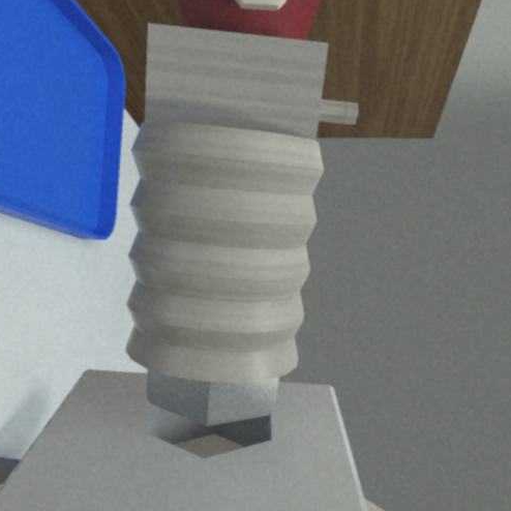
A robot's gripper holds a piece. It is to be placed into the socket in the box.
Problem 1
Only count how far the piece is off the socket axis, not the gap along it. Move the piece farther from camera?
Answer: Yes
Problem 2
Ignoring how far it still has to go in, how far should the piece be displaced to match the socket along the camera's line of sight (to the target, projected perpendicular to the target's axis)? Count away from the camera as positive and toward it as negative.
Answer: +4 mm
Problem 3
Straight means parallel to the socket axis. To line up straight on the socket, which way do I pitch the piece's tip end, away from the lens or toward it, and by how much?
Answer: Away from the lens, 5°
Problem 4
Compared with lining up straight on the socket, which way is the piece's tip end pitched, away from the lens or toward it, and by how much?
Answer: Toward the lens, 5°
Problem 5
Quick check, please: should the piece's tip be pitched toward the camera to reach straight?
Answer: No
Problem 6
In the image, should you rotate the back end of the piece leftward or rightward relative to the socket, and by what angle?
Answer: Leftward, 2°
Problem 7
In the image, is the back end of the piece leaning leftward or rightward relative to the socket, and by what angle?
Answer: Rightward, 2°
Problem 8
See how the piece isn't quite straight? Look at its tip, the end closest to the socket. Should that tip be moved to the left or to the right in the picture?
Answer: Right
